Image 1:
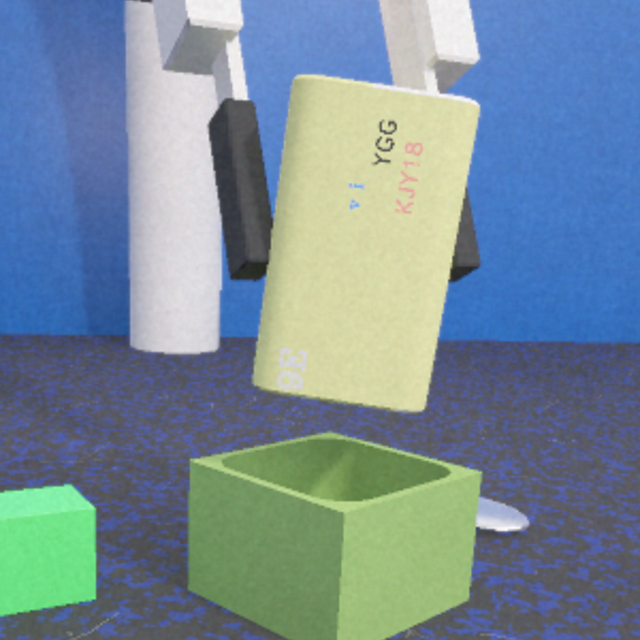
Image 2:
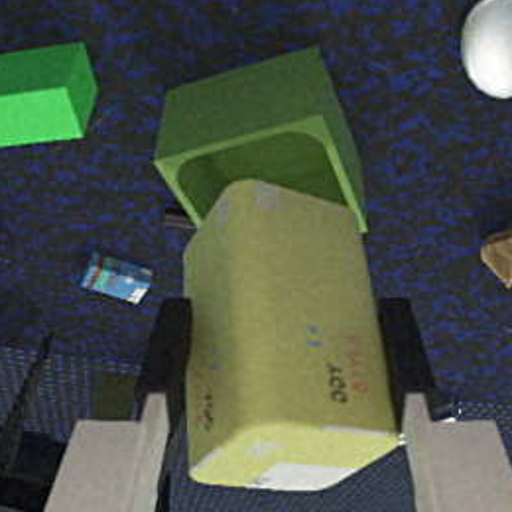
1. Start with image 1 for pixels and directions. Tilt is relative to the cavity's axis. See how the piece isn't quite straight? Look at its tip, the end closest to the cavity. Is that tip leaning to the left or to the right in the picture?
Left

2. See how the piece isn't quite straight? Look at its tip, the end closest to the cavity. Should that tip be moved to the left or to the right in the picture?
Right

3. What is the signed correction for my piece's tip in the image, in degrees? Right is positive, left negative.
6°

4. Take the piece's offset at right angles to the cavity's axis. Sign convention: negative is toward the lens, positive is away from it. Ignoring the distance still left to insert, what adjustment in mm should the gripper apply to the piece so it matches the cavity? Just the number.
-3.8

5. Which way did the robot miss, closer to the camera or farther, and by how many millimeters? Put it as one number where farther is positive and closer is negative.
+3.8 mm

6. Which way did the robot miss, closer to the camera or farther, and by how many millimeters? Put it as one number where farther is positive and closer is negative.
+3.8 mm
